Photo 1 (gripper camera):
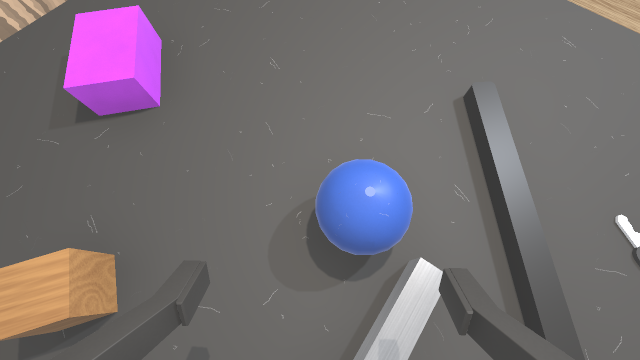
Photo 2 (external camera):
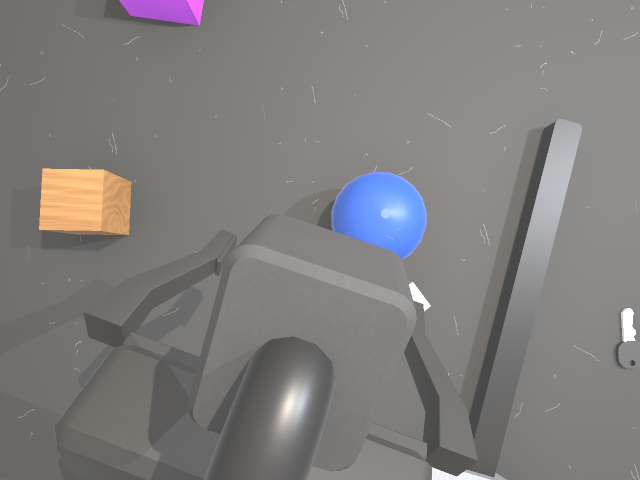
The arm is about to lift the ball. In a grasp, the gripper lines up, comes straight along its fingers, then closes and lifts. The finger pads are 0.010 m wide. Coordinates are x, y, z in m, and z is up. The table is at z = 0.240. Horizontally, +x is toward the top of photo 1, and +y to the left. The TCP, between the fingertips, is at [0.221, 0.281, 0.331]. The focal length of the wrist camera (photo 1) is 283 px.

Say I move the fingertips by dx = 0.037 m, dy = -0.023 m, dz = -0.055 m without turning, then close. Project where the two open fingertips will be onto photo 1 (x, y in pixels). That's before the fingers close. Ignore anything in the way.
[292, 209] and [434, 213]

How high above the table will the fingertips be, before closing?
0.036 m

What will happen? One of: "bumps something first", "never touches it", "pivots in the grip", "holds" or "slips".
holds
